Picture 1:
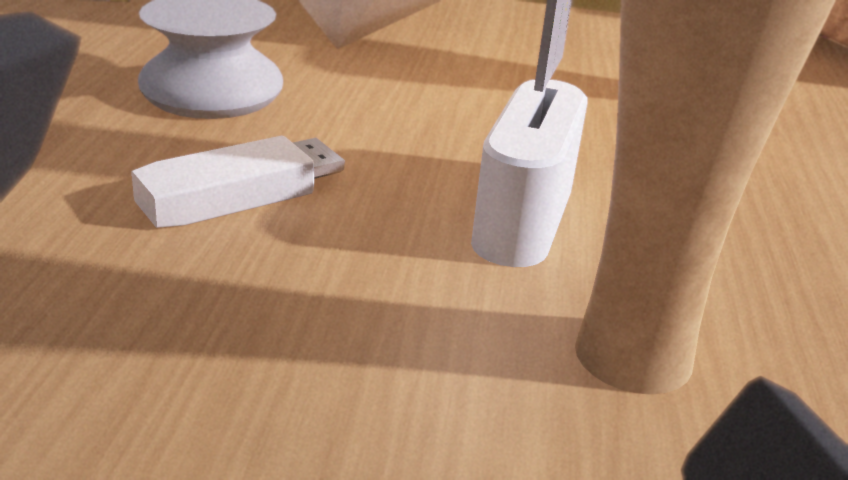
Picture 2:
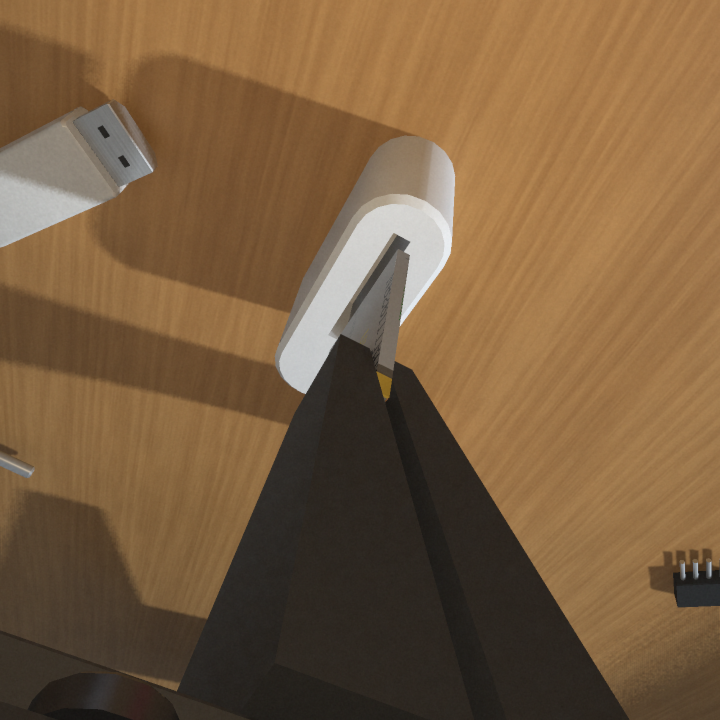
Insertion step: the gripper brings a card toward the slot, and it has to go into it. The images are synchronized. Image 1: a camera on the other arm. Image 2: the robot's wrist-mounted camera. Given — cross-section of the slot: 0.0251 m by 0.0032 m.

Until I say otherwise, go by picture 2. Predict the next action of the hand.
Shift the card 1 mm left and 2 mm away from the camera. Then slide it straight in.
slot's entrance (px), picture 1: (542, 107)
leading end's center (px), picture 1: (548, 73)
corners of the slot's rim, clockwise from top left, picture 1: (545, 87), (558, 89), (539, 129), (524, 126)
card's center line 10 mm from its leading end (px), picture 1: (555, 31)
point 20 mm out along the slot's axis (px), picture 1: (555, 23)
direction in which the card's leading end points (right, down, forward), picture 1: [-0.08, 0.85, 0.52]
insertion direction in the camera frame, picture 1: [-0.08, 0.85, 0.52]
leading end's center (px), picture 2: (367, 305)
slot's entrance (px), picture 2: (366, 291)
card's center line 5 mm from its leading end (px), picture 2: (363, 323)
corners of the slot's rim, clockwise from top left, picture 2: (393, 232), (410, 241), (343, 342), (328, 335)
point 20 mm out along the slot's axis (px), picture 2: (349, 365)
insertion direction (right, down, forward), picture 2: [0.14, -0.64, 0.76]
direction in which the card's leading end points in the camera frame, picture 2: [0.14, -0.64, 0.76]
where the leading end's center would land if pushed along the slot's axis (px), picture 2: (372, 280)
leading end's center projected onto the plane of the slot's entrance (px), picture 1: (543, 103)

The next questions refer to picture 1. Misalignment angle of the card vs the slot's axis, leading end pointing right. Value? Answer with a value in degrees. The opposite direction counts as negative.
0

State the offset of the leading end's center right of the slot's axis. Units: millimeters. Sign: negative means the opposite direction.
0

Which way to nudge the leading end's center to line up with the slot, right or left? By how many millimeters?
0 mm
